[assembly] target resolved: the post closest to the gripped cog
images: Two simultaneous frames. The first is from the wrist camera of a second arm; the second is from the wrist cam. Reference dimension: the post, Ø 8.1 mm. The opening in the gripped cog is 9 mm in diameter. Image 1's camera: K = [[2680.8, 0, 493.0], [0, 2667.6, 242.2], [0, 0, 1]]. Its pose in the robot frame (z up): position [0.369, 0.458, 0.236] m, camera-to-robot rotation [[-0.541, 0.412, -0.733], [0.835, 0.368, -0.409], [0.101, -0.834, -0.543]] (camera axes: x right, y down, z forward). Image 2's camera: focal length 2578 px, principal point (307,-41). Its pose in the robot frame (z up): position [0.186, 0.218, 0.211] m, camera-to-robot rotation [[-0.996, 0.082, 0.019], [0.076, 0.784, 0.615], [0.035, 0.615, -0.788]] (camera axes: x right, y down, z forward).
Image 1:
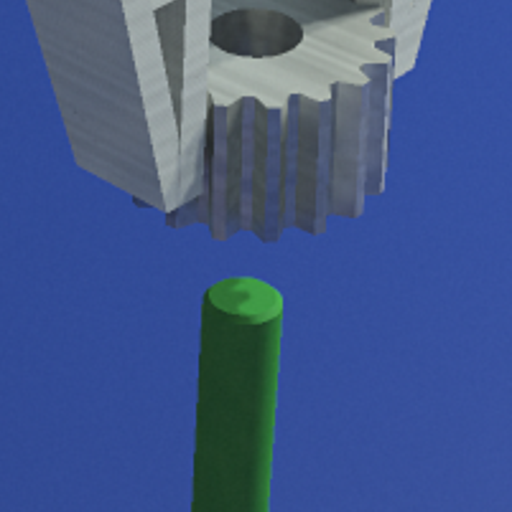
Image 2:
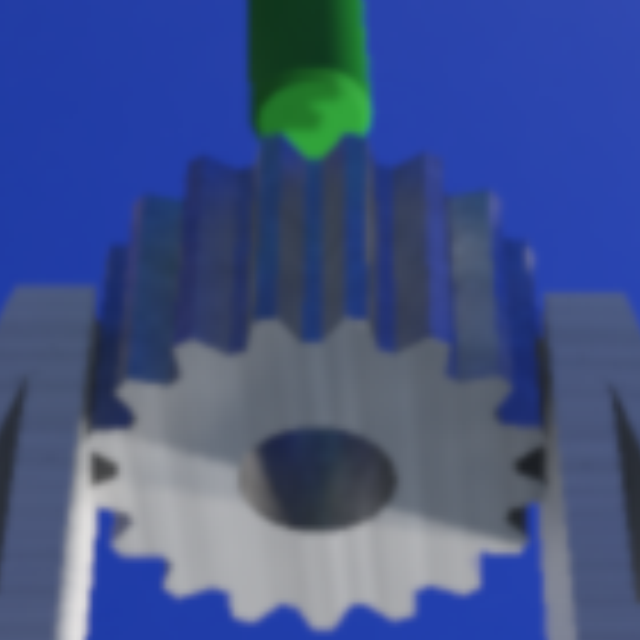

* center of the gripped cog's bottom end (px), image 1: (251,164)
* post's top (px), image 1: (243,295)
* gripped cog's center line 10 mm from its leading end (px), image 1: (254,76)
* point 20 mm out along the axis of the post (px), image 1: (253,124)
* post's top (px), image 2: (310,121)
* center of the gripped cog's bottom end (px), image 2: (319,292)
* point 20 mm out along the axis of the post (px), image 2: (322,344)
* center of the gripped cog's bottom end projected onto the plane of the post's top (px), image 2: (310,122)
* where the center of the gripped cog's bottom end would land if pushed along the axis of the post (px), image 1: (243,296)
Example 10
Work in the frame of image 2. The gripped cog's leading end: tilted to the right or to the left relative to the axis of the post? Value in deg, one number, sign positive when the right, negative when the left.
3
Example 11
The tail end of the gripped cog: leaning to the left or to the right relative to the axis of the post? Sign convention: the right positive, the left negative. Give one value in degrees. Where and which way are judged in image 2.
-3
